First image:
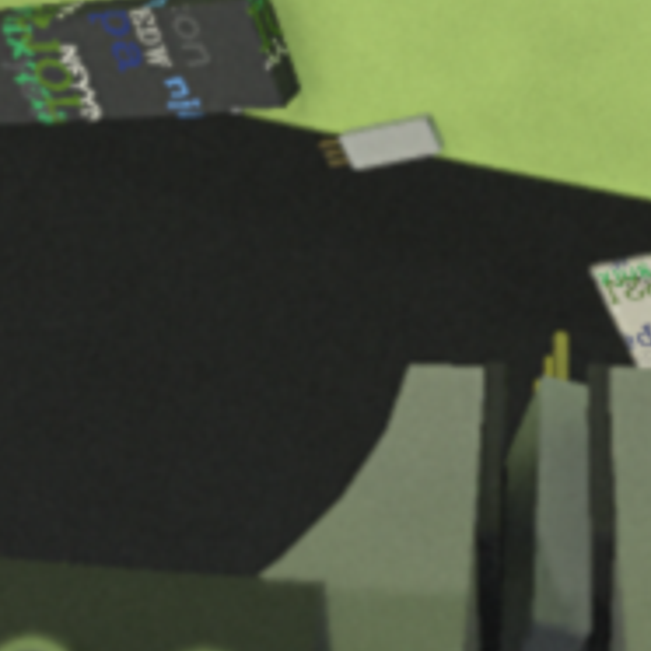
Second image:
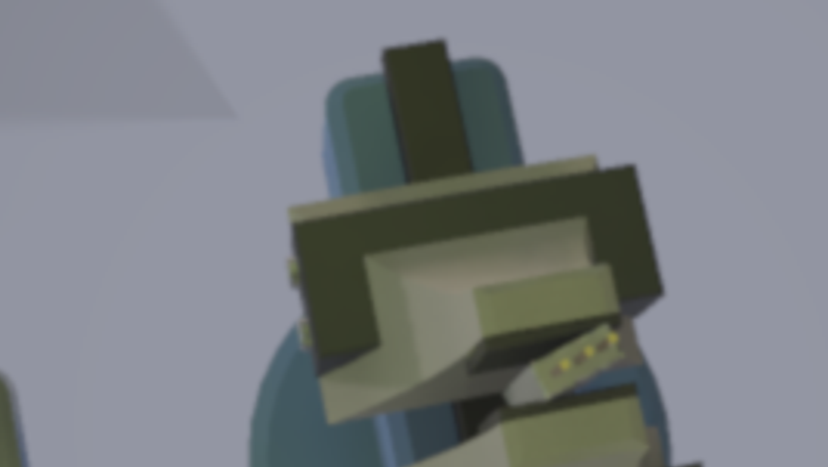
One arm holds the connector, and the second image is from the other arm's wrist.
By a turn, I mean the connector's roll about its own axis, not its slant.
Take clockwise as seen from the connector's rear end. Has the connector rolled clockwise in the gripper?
yes
